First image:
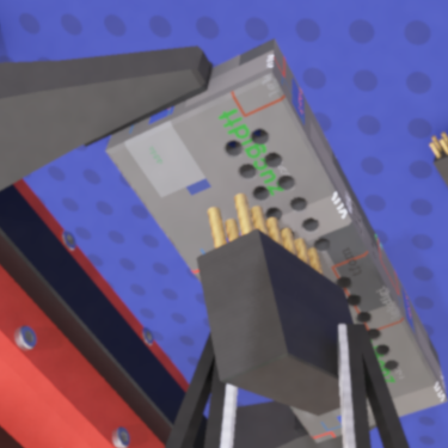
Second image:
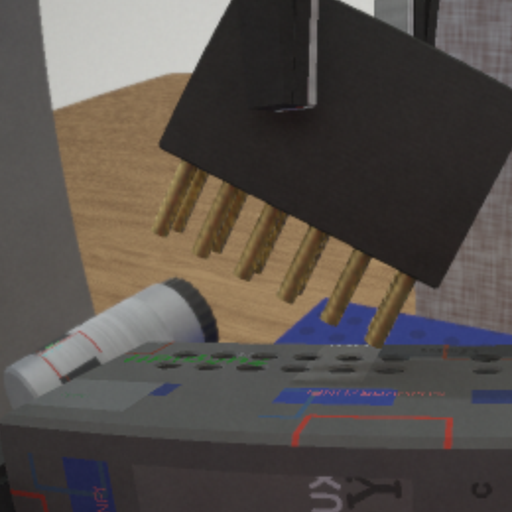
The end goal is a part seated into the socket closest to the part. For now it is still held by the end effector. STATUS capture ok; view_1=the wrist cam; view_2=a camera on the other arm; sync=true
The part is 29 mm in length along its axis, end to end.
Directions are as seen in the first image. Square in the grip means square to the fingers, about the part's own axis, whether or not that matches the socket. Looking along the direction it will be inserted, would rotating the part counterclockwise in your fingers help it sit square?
No
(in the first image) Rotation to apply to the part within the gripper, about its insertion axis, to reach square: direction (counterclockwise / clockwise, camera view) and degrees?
clockwise, 29°
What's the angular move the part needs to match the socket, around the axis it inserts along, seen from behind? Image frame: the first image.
5 degrees clockwise
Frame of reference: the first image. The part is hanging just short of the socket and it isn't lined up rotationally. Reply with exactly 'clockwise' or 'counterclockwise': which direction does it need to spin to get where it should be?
clockwise
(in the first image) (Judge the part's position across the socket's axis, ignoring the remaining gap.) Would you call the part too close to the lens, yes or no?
No
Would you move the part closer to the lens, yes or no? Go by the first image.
Yes
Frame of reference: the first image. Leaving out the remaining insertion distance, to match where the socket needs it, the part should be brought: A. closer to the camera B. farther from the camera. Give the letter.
A
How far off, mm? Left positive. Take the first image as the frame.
2.2 mm
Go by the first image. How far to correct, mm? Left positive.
-2.2 mm
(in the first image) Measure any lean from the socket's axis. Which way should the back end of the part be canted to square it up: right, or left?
It should be canted left.
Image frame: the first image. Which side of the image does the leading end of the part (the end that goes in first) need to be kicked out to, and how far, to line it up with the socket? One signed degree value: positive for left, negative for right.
-14°
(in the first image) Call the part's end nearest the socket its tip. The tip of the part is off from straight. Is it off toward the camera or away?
toward
